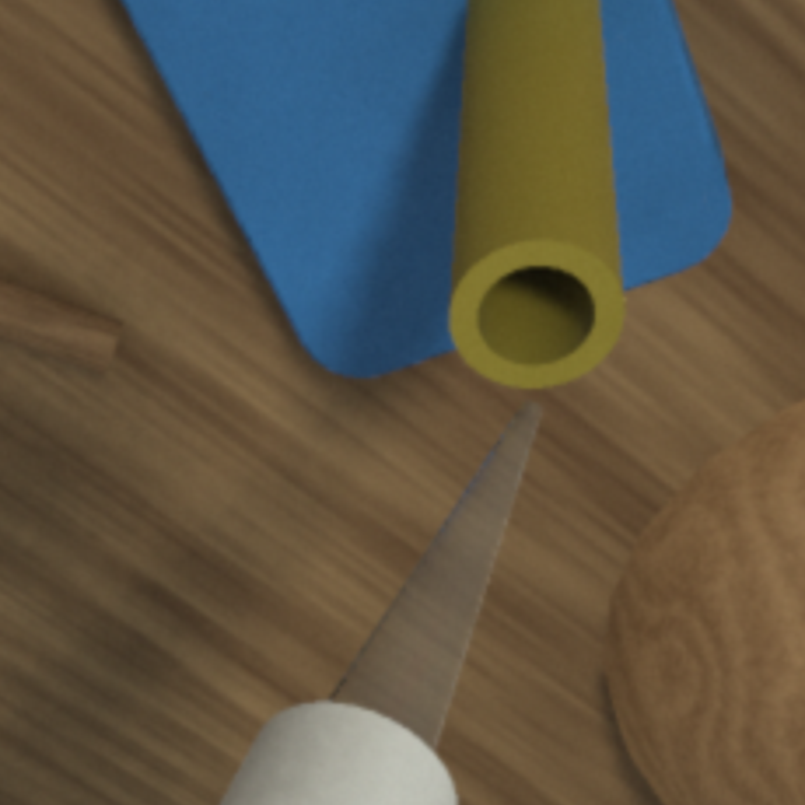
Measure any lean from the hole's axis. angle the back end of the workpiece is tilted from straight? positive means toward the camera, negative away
+3°

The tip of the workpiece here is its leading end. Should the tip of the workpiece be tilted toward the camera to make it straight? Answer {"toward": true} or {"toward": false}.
{"toward": true}

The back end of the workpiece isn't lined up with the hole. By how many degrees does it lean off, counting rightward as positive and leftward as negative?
-14°

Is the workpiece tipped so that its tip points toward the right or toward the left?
Its tip points toward the right.

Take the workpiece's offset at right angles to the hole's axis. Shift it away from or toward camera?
Toward

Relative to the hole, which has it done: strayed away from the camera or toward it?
away

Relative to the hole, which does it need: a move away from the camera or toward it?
toward
